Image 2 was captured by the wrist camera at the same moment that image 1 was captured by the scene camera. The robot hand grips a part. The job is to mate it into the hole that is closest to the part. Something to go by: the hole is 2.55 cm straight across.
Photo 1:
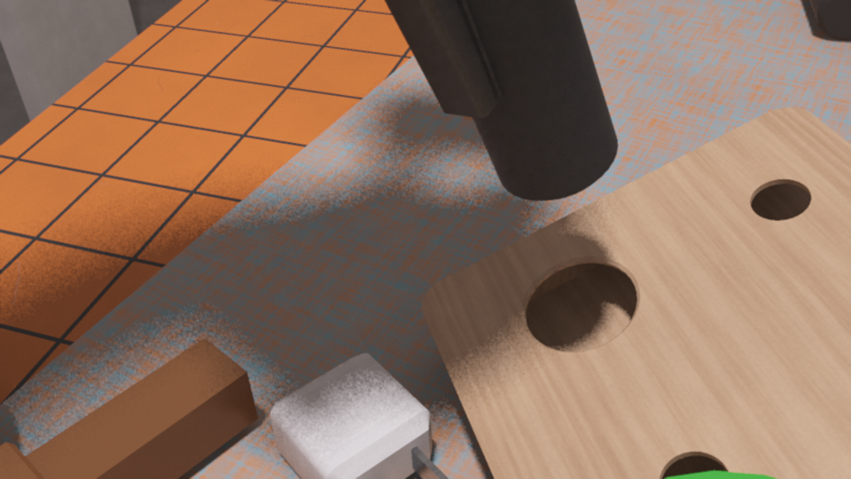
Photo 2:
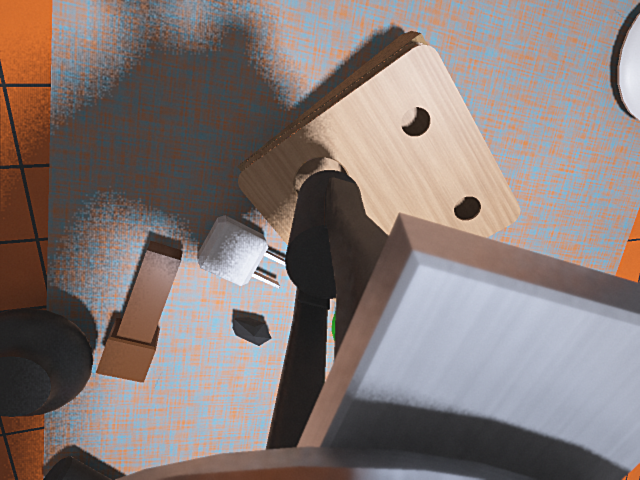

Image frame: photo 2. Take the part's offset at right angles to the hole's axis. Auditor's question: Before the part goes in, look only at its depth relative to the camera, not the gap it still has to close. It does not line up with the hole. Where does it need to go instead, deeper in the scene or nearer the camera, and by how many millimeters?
Deeper in the scene, 7.7 mm

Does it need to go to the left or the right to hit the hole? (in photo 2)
left

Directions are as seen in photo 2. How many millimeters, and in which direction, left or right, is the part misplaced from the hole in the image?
3.4 mm, right

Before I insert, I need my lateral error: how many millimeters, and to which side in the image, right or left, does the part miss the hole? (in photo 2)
3.4 mm, right
